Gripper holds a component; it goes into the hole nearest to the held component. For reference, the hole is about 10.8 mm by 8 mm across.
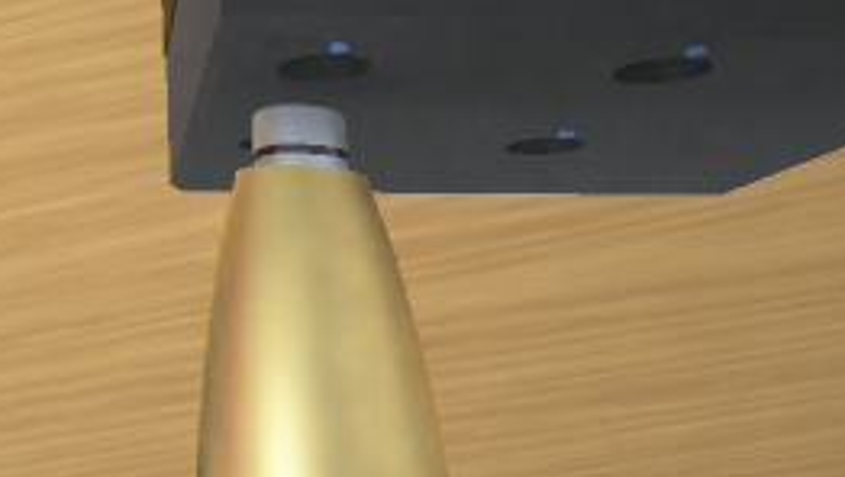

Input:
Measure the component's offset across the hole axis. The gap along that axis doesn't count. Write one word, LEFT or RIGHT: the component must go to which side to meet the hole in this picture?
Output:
RIGHT
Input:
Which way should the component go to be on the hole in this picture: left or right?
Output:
right
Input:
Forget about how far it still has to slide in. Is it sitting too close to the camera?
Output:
No
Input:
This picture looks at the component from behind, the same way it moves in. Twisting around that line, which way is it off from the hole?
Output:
Clockwise.
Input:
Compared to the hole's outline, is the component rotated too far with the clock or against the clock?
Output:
with
